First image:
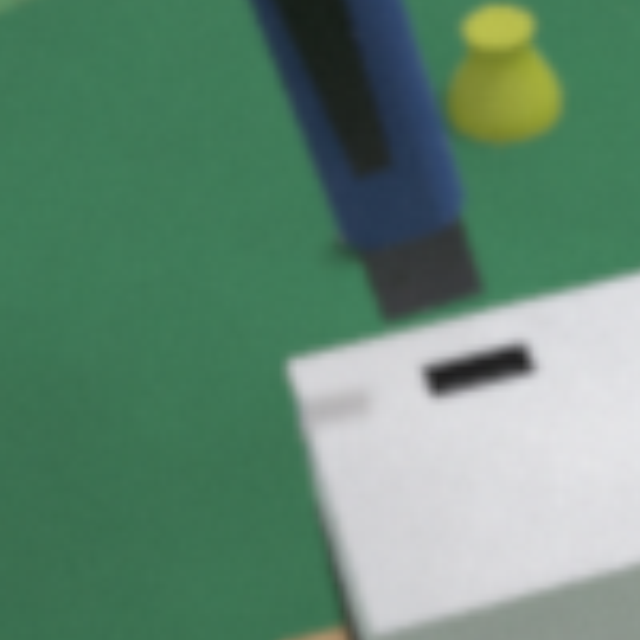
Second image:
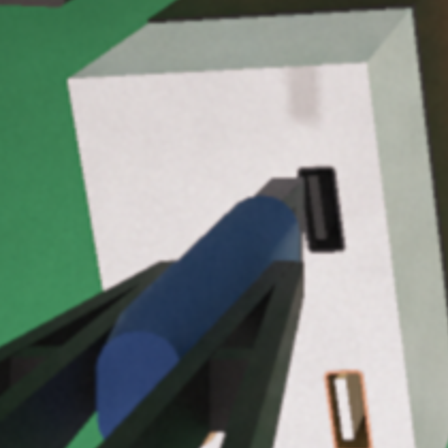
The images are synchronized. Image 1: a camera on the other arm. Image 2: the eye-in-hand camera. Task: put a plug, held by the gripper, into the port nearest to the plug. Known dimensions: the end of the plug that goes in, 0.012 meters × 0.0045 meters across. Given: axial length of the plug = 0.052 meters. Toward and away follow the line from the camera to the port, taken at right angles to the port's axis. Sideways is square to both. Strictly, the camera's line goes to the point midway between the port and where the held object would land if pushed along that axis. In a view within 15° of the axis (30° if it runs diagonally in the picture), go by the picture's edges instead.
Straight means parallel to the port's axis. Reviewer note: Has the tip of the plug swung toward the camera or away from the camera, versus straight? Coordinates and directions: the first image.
The tip has swung 4° toward the camera.

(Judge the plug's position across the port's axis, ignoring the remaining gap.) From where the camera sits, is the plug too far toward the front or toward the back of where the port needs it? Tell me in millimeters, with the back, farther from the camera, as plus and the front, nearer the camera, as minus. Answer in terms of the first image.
-1 mm

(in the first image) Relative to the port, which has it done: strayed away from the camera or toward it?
toward

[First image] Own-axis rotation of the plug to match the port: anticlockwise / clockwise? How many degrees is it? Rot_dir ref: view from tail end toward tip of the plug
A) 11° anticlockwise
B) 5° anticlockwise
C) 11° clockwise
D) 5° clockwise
B

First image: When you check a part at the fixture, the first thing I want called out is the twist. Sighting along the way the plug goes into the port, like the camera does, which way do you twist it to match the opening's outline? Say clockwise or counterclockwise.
counterclockwise

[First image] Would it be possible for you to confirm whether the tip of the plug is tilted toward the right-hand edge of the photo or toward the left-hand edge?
It is tilted toward the right-hand edge.

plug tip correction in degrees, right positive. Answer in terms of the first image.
-10

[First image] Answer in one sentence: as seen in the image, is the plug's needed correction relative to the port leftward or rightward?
Its needed correction is rightward.

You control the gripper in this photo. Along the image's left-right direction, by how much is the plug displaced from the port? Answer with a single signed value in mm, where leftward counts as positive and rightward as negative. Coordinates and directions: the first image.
+4 mm
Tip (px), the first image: (432, 298)
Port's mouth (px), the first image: (478, 369)
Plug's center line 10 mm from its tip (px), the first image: (408, 230)
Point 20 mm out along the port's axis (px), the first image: (465, 242)
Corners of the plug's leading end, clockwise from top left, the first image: (379, 302), (479, 271), (486, 295), (384, 326)
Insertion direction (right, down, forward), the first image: [0.03, 0.62, 0.79]
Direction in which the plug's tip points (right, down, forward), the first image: [0.21, 0.64, 0.74]
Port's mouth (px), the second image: (321, 209)
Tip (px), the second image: (287, 222)
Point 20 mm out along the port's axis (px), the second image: (272, 280)
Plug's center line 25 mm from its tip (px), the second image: (229, 289)
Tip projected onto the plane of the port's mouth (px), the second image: (318, 180)
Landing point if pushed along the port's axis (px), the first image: (442, 378)

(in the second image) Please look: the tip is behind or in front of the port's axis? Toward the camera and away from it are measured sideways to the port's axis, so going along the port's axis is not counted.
In front

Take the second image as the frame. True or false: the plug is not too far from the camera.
True
